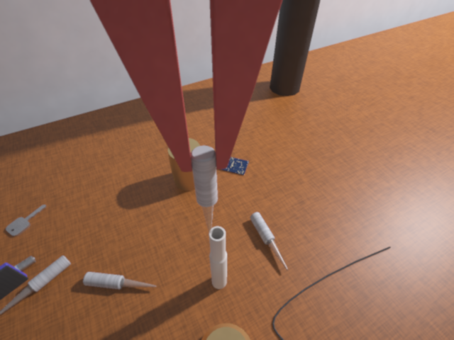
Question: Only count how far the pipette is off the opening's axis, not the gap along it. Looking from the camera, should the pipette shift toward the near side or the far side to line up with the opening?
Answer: Far side

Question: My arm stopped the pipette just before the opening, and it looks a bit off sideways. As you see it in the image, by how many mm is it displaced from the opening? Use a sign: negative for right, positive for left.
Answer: +6.2 mm

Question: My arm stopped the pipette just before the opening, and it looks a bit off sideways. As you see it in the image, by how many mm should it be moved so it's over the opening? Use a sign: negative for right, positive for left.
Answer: -6.2 mm

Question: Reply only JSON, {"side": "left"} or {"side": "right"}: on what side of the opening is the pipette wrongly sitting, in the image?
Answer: {"side": "left"}

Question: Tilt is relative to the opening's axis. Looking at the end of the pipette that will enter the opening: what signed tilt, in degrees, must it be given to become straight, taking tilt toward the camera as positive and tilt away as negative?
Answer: -5°

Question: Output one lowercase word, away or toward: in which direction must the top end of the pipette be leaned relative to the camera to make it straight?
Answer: toward

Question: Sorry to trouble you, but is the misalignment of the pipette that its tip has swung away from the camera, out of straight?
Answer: No
